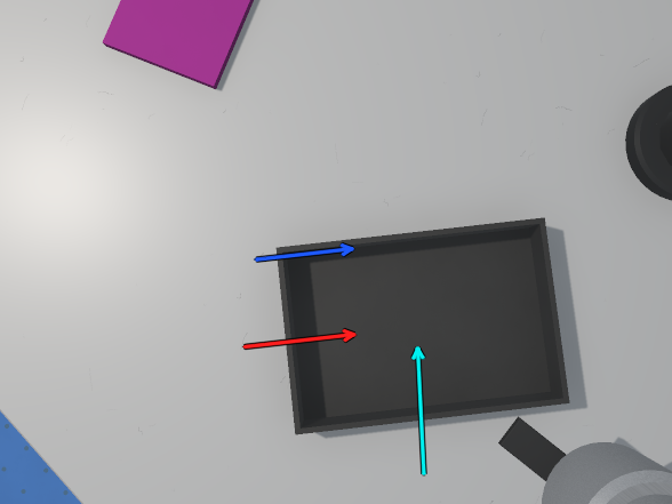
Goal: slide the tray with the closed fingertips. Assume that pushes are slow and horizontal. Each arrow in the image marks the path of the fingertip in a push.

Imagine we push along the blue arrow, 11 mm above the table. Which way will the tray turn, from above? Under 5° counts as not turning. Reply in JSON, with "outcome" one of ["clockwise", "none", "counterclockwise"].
{"outcome": "clockwise"}

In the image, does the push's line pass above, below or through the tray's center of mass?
Above it

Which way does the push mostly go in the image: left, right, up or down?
right

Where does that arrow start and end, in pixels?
From (256, 259) to (351, 248)
